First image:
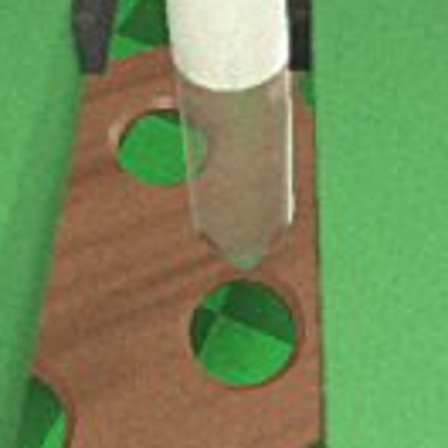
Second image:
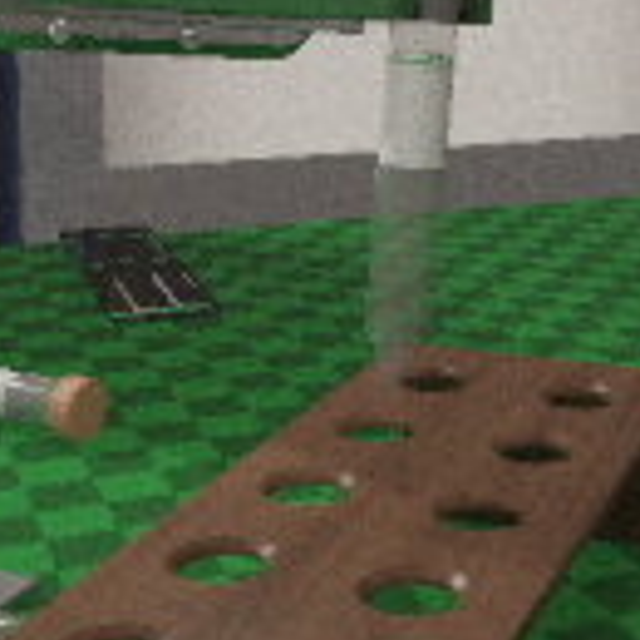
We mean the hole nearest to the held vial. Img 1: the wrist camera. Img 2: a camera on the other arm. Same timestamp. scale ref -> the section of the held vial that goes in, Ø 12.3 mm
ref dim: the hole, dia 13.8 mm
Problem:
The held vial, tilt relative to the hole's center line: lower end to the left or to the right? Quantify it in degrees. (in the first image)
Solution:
right, 6°
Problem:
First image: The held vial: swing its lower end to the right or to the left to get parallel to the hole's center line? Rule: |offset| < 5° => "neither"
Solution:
left
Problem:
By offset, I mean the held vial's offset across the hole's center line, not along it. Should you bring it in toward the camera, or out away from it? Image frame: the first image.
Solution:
In toward the camera
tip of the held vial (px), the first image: (246, 258)
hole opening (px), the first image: (242, 324)
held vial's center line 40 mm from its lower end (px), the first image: (231, 46)
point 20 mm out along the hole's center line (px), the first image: (254, 237)
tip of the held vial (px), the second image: (393, 386)
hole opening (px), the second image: (377, 426)
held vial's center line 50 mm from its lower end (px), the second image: (416, 112)
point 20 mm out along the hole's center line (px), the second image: (377, 321)
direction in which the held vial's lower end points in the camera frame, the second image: [-0.09, 0.99, 0.05]
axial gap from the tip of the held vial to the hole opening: 9 mm
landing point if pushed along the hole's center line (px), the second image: (393, 431)
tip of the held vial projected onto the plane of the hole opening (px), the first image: (241, 293)
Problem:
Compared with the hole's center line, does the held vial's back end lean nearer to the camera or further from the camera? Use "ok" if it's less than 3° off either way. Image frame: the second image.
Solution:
further
